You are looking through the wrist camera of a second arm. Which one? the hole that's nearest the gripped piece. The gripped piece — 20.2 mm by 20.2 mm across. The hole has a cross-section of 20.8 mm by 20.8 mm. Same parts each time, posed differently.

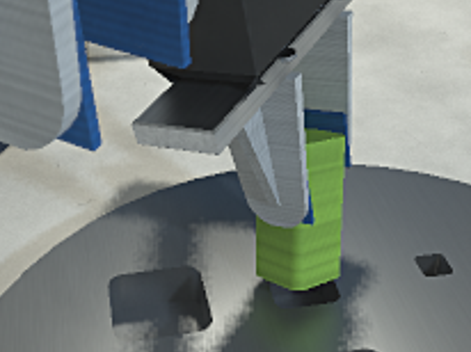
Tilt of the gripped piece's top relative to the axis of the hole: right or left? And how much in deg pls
left, 4°
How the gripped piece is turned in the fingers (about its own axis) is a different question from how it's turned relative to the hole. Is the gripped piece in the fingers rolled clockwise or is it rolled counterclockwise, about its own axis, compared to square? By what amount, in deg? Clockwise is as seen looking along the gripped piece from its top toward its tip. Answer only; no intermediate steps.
clockwise, 19°
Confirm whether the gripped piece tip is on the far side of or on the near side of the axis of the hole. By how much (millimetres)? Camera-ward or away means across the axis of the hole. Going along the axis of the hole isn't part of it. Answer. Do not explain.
near side, 1.5 mm
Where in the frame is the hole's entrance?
[301, 282]

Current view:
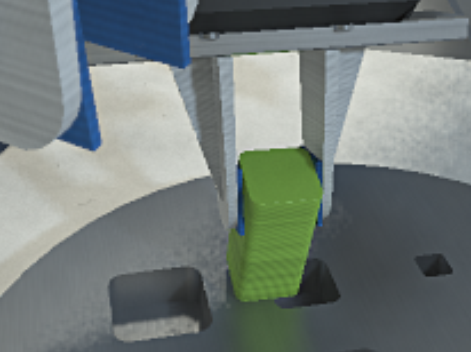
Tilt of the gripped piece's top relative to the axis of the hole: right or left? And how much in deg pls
right, 5°
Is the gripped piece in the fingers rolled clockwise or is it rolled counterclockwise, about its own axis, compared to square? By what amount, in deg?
0°
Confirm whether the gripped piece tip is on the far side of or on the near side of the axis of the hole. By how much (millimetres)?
far side, 0.7 mm
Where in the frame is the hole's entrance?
[301, 282]

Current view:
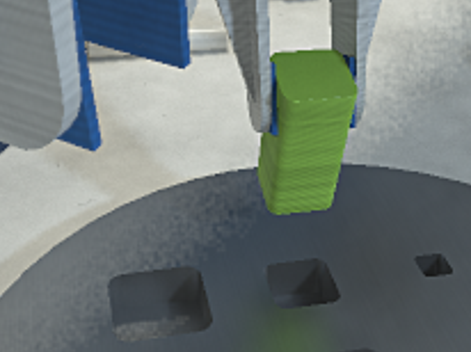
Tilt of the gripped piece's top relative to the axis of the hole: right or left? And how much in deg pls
right, 4°
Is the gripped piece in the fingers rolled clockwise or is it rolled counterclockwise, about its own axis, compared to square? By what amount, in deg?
0°
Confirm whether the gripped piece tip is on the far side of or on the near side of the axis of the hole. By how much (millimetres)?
far side, 14.6 mm
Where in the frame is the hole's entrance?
[301, 282]

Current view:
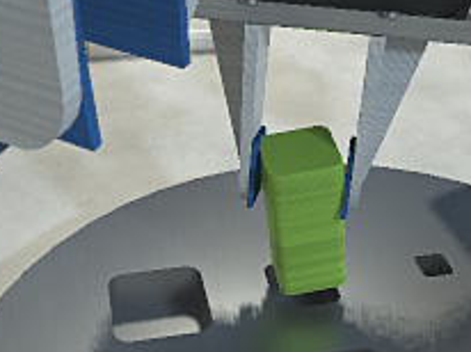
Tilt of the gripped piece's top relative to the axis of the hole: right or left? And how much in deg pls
left, 7°
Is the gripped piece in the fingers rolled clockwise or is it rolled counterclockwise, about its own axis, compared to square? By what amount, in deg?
counterclockwise, 19°
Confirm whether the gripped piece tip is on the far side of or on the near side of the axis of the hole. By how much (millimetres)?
near side, 2.0 mm
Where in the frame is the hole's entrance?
[301, 282]

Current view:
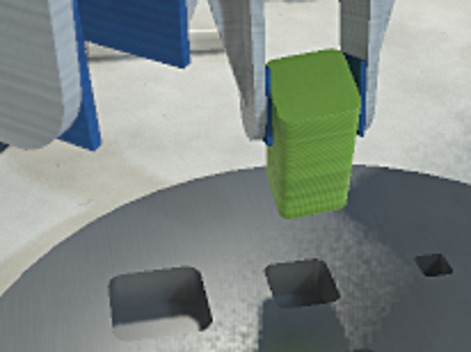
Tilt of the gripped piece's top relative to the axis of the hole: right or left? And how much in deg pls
left, 1°
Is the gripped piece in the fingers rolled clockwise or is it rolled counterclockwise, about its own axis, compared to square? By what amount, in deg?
counterclockwise, 1°
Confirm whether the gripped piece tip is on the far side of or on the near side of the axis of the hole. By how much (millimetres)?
far side, 4.6 mm
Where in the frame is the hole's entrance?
[301, 282]

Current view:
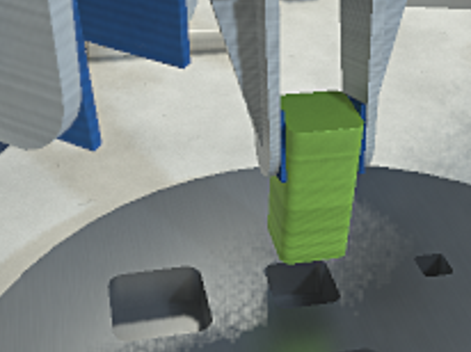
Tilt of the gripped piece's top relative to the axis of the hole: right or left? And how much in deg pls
0°
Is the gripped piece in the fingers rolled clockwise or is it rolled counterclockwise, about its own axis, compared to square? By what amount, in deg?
0°
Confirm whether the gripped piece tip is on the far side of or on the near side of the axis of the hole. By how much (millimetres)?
0.0 mm
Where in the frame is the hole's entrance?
[301, 282]

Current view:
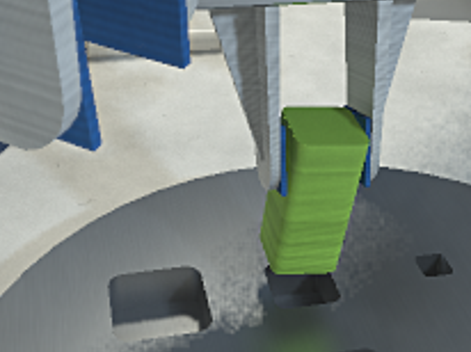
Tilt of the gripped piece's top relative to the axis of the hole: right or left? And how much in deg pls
right, 6°
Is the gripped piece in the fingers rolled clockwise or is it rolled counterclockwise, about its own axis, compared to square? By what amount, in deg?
0°
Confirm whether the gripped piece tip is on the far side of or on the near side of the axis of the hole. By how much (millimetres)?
near side, 1.9 mm
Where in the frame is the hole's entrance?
[301, 282]

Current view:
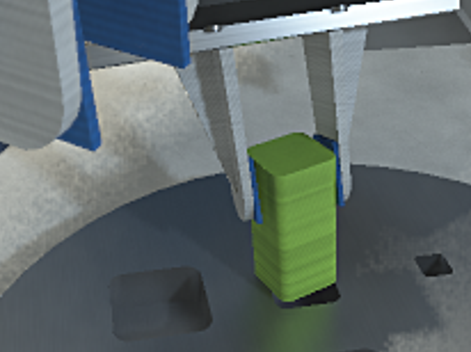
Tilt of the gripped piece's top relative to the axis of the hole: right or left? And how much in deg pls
left, 6°
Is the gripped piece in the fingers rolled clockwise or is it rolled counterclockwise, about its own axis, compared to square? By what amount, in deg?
counterclockwise, 14°
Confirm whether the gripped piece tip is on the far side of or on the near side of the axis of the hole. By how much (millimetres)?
far side, 1.0 mm
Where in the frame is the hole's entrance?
[301, 282]
